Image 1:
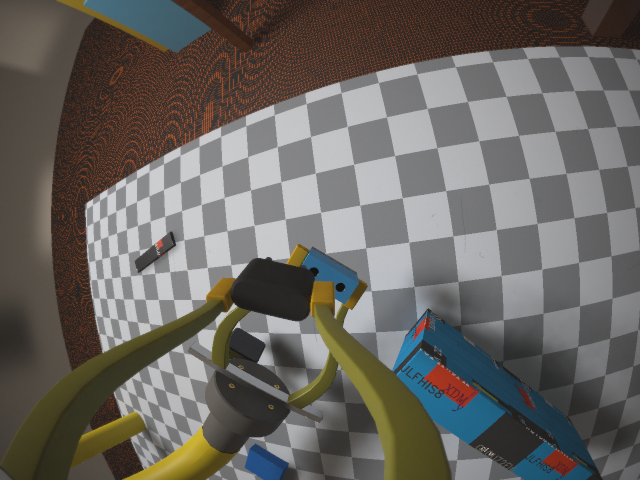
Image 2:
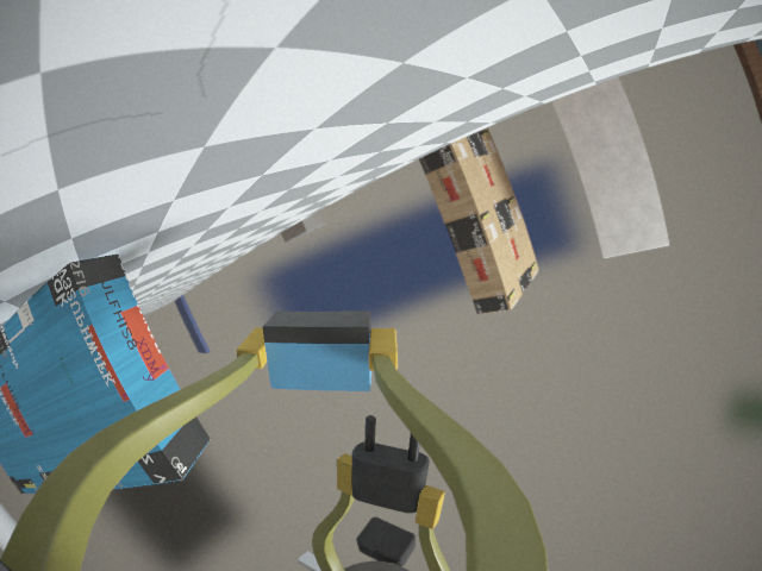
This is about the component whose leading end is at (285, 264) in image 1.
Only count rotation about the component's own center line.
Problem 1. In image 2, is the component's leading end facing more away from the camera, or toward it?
toward
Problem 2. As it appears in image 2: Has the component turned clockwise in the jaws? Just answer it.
no
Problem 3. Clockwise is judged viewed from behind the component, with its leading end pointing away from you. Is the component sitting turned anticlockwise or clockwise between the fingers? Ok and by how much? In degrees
clockwise, 12°
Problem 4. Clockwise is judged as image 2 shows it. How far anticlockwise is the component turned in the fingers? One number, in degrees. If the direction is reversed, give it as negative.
12
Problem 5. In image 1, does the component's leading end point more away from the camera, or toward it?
away
